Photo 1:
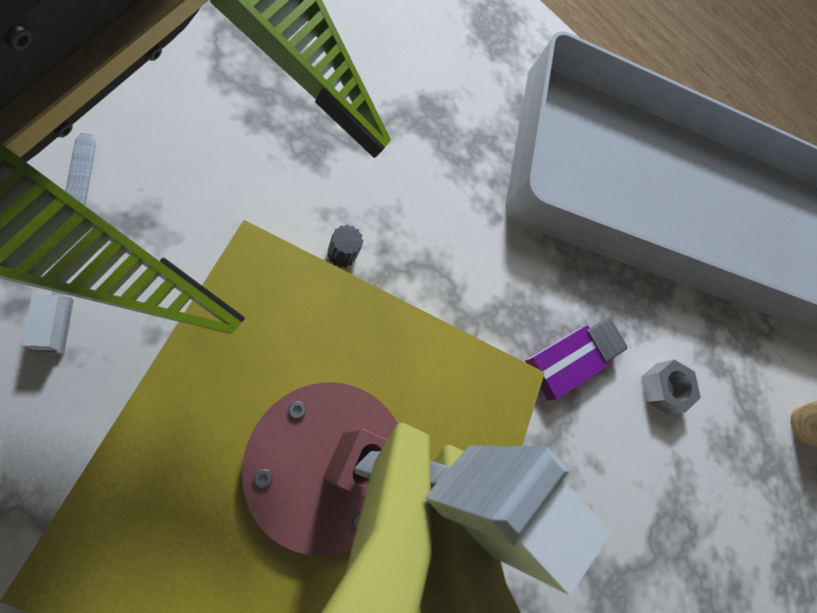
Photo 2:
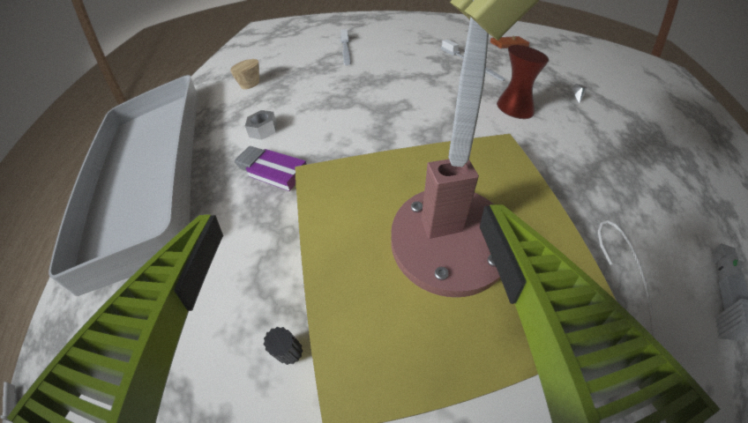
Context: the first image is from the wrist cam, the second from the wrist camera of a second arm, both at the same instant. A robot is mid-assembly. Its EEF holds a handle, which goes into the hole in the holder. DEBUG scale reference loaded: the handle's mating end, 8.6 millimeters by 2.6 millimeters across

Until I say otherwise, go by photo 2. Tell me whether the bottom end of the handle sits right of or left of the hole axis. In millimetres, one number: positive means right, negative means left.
1.5
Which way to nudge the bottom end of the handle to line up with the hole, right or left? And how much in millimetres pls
1.5 mm left
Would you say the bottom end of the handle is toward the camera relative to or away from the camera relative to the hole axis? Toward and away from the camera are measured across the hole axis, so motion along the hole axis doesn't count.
toward
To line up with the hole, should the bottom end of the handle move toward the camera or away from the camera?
away
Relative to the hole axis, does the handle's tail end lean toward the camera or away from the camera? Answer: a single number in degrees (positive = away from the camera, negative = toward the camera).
0
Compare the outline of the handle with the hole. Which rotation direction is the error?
Clockwise
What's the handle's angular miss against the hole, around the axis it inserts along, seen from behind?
22 degrees clockwise
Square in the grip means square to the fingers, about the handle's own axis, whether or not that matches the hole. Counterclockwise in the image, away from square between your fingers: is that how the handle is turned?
No
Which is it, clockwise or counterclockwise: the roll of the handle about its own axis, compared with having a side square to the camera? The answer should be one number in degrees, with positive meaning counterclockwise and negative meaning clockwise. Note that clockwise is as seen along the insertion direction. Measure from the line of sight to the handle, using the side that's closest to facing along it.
8
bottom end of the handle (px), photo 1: [363, 462]
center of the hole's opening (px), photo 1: [368, 464]
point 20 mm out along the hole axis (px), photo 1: [381, 467]
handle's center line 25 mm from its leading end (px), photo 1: [380, 465]
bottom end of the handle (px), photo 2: [457, 165]
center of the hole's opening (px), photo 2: [453, 168]
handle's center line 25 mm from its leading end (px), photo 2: [466, 115]
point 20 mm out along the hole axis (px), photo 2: [459, 132]
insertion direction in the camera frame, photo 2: [0.05, 0.63, 0.78]
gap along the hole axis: 4.7 mm
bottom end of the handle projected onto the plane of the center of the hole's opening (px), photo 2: [455, 173]
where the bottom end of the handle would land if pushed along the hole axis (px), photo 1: [360, 461]
